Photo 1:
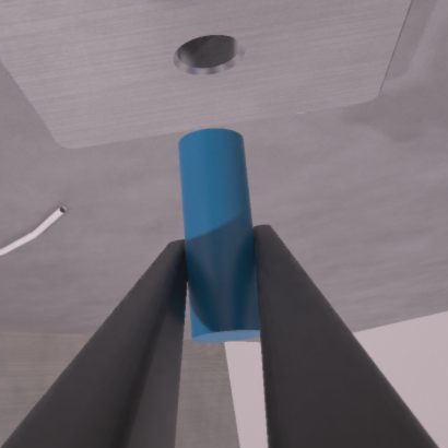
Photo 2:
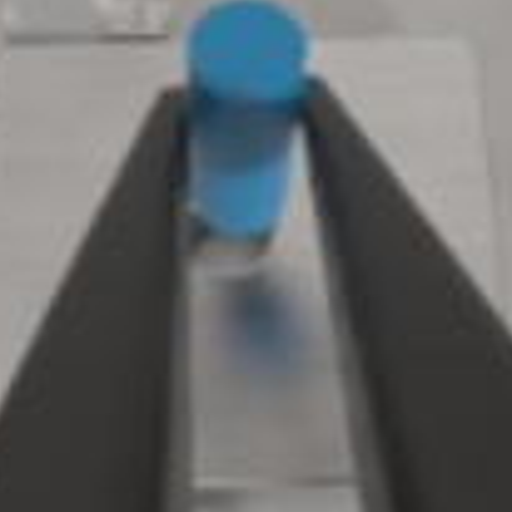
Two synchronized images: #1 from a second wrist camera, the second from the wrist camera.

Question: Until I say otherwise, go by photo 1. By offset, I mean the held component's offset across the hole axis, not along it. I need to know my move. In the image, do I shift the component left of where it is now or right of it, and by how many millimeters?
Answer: Right of it, 2.9 mm
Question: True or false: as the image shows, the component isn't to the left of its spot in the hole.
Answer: False
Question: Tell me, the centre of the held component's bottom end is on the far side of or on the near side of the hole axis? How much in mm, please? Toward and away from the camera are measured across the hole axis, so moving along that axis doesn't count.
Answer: near side, 3.0 mm
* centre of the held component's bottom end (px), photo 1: (210, 142)
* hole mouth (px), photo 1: (209, 55)
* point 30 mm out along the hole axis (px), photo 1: (228, 171)
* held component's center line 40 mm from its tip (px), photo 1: (226, 322)
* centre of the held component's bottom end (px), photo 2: (239, 190)
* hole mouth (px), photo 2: (228, 232)
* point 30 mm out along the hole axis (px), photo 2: (218, 156)
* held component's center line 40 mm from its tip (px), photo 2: (246, 60)
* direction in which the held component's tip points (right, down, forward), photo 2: [-0.03, 0.50, 0.86]
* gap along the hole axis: 23.8 mm
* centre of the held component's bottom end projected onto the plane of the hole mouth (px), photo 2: (245, 247)
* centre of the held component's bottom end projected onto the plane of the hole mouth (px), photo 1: (196, 51)
